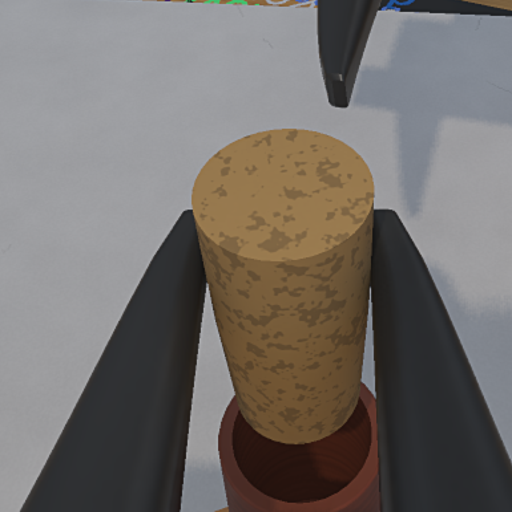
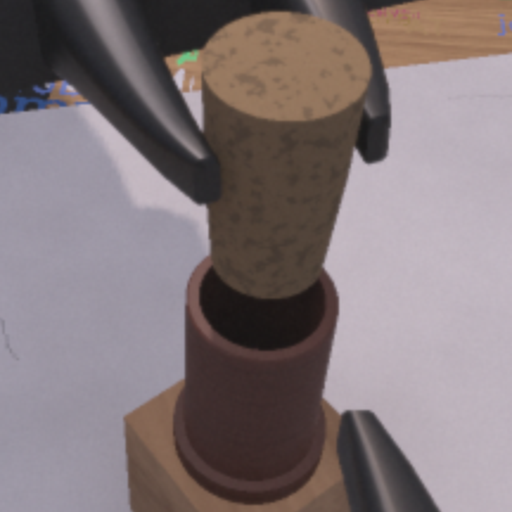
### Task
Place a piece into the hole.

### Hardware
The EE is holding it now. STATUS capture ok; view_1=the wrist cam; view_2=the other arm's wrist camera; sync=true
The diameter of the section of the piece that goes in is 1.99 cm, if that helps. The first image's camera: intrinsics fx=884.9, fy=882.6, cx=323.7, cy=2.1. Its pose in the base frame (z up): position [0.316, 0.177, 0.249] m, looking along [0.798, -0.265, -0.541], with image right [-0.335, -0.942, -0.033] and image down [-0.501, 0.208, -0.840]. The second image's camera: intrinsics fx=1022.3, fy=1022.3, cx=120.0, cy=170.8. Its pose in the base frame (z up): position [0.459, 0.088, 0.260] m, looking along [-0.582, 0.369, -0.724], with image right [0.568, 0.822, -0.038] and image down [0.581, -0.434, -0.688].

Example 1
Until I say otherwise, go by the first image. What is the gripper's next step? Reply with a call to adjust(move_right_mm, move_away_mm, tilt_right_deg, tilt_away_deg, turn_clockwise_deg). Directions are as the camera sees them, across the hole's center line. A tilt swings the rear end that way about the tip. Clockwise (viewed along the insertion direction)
adjust(0.0, -0.1, 0, 0, 0)
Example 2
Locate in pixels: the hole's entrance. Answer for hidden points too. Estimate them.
[301, 432]
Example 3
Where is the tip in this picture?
[298, 384]
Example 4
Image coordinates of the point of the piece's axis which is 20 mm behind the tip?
[290, 289]
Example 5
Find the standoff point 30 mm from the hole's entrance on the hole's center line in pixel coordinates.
[290, 296]
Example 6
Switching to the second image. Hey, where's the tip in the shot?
[267, 252]
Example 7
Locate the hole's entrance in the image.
[262, 297]
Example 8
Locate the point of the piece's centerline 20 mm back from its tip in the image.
[275, 161]
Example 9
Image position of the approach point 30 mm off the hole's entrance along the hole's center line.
[275, 167]
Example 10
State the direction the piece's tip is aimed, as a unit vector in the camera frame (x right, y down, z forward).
[0.04, 0.69, 0.72]
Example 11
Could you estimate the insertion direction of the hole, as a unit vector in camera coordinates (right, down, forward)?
[0.04, 0.69, 0.72]
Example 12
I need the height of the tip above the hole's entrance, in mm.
11
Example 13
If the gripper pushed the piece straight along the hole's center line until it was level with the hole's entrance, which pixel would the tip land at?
[262, 297]
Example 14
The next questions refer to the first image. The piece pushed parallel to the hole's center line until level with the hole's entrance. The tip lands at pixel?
[302, 431]
